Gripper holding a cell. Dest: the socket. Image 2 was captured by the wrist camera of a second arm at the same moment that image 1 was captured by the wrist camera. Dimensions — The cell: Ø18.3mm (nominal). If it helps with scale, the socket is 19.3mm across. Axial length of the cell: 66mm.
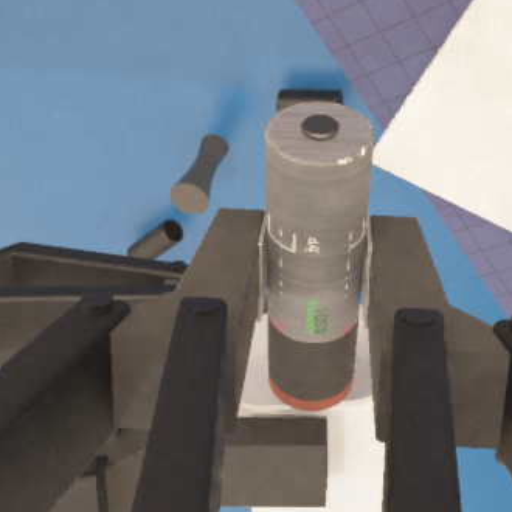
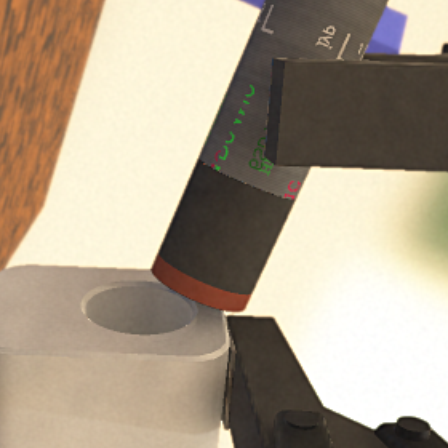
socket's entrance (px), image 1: (313, 365)
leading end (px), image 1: (310, 376)
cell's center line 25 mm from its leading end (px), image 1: (313, 295)
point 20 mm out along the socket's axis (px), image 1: (303, 285)
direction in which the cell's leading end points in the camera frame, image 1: [-0.01, 0.79, 0.61]
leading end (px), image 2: (197, 289)
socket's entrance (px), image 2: (139, 306)
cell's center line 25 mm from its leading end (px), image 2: (255, 159)
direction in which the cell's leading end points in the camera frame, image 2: [-0.36, 0.89, 0.27]
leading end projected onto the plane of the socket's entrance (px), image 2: (195, 307)
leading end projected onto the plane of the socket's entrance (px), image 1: (312, 390)
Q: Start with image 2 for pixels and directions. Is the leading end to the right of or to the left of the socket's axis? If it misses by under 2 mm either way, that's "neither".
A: right
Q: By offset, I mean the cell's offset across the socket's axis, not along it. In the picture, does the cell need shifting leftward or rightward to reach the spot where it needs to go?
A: It needs shifting leftward.
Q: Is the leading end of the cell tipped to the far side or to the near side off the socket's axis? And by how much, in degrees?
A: 11° to the near side
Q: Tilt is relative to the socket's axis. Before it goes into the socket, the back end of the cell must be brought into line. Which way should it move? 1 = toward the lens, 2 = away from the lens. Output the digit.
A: 1
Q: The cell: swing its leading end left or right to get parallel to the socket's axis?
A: right
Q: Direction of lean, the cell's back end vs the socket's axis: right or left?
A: right
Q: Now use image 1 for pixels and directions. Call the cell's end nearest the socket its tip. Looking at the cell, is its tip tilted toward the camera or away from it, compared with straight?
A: away
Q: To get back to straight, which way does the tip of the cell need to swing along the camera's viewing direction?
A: Toward the camera
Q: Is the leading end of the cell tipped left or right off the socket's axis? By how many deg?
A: 6° left
